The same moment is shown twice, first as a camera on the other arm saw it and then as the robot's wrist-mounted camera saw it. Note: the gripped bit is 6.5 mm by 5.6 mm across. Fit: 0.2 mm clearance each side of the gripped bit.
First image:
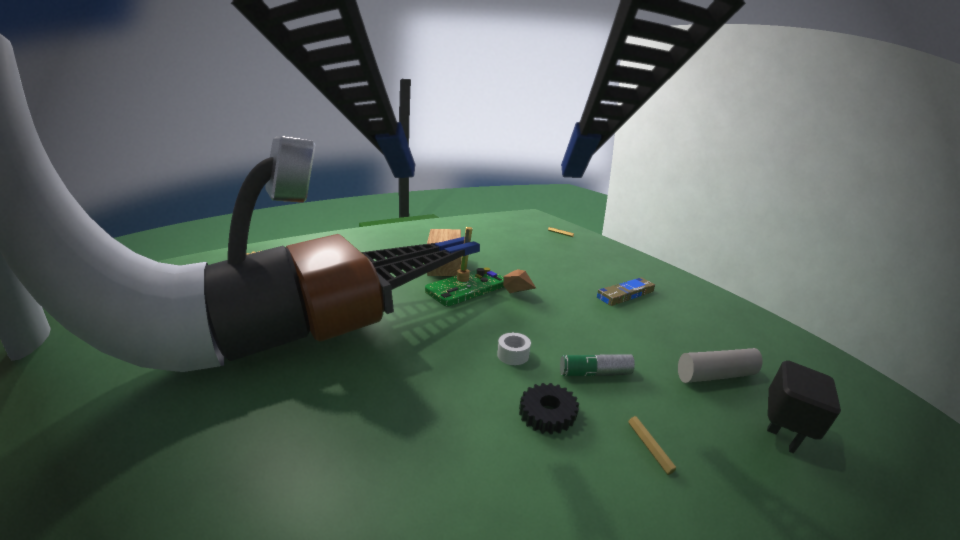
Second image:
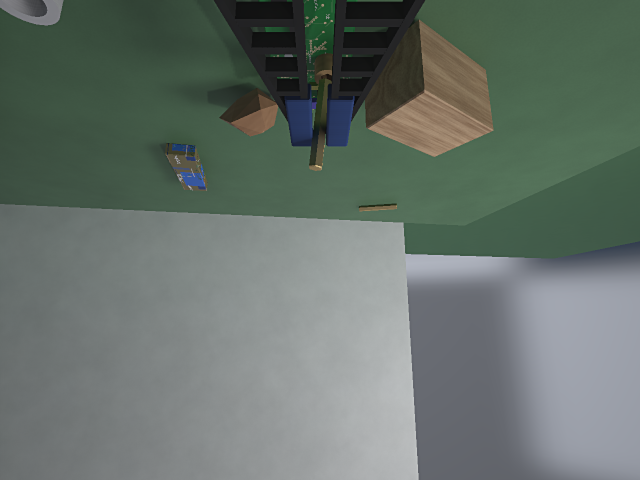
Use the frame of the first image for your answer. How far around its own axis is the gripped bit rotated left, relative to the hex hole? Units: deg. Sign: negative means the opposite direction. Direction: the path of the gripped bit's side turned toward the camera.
+1

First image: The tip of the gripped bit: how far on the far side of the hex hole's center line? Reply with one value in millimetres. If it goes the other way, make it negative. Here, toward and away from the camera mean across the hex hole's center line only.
-1

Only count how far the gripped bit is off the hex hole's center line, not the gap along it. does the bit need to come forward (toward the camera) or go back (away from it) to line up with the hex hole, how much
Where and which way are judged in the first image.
back, 1 mm

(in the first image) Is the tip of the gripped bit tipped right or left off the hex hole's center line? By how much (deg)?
Left, 6°

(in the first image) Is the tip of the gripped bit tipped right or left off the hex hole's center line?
Left

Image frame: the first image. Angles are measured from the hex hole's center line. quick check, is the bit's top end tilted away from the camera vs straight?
no

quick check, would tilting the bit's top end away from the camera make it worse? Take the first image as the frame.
no
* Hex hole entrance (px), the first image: [463, 271]
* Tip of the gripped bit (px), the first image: [463, 269]
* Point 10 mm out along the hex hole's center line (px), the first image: [463, 261]
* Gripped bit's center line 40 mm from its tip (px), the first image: [468, 230]
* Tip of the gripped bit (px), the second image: [325, 81]
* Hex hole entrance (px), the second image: [327, 78]
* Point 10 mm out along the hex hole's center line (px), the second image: [327, 97]
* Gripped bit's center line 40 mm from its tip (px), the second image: [315, 163]
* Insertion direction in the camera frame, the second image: [0.00, -0.97, 0.23]
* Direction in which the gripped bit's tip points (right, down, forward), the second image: [0.11, -0.98, 0.18]
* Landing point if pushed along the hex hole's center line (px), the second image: [325, 77]
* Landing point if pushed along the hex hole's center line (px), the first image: [463, 271]

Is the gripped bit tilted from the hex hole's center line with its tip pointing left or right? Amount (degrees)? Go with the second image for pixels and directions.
Right, 6°

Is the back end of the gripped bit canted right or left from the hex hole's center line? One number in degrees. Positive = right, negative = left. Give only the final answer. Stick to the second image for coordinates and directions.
-6
